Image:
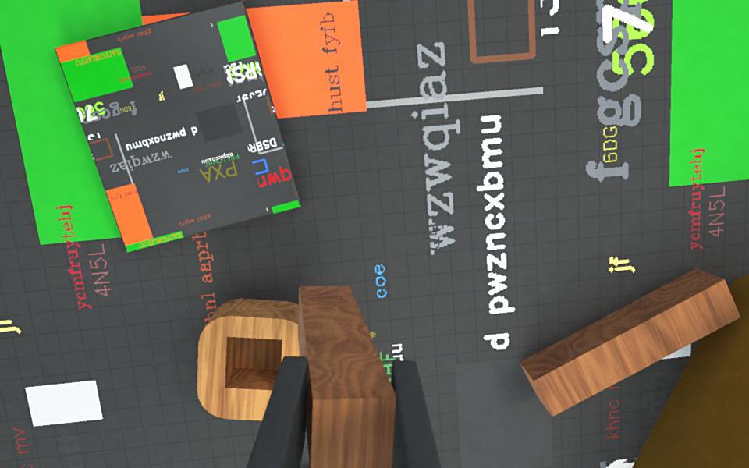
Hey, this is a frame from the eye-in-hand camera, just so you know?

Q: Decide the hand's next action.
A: Tilt the held square piece's back end 6° to the left, pivoting on its tip. Roll it 2° clockwise, as seen from its back end. Shift the held square piece 19 mm to the left and 27 mm away from the viewer. Then guide it straight in.
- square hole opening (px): (253, 364)
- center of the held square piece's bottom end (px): (323, 310)
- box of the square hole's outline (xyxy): [224, 336, 282, 390]
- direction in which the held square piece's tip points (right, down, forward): [-0.16, -0.19, 0.97]
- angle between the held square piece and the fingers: 8°
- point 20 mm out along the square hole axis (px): (244, 389)
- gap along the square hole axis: 6 mm
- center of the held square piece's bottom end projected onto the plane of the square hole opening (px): (324, 304)
